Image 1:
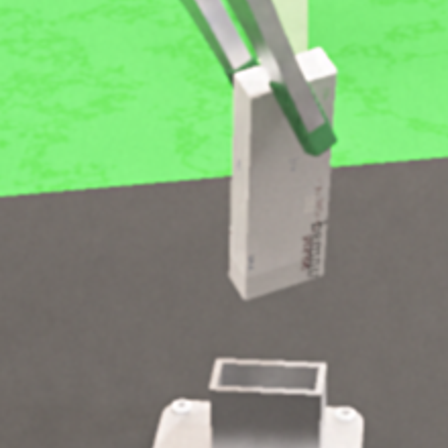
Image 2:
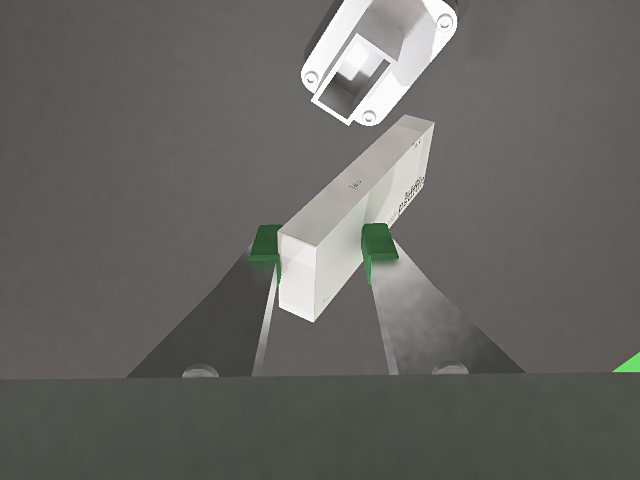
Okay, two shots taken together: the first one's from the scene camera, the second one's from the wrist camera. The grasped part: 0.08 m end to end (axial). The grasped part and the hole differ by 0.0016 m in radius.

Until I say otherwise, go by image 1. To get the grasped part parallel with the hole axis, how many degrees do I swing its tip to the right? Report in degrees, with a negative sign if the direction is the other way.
1.8
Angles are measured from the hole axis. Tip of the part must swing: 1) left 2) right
2
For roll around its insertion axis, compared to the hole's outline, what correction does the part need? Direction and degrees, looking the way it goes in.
Clockwise 31.0°
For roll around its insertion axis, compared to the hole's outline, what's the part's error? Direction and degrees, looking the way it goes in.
Counterclockwise 31.0°
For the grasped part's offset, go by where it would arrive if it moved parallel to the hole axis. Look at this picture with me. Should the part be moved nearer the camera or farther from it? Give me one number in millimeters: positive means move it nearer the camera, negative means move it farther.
+30.2 mm
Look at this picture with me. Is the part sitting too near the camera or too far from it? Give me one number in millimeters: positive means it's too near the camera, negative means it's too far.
-30.2 mm
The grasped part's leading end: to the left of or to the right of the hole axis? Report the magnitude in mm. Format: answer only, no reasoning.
2.4 mm right
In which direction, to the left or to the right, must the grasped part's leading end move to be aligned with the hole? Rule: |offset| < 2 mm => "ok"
left
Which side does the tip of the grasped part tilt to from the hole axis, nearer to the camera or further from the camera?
further
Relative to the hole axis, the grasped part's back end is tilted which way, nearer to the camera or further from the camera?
nearer
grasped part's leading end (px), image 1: (276, 276)
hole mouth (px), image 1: (268, 376)
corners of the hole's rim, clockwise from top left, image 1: (221, 362), (319, 366), (315, 390), (216, 386)
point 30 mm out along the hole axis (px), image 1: (267, 286)
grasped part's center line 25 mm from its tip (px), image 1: (278, 217)
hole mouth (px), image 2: (352, 82)
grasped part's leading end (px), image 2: (414, 151)
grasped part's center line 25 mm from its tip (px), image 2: (385, 182)
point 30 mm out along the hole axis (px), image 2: (336, 124)
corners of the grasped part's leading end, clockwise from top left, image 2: (405, 114), (435, 121), (423, 186), (395, 177)
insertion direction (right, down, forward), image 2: [0.22, -0.68, 0.70]
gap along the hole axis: 17.2 mm
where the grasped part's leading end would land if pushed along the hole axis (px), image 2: (418, 126)
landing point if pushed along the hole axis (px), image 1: (276, 326)
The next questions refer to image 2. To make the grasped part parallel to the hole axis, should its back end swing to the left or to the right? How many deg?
18.2 degrees right
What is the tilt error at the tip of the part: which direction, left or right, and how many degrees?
Right, 18.2°
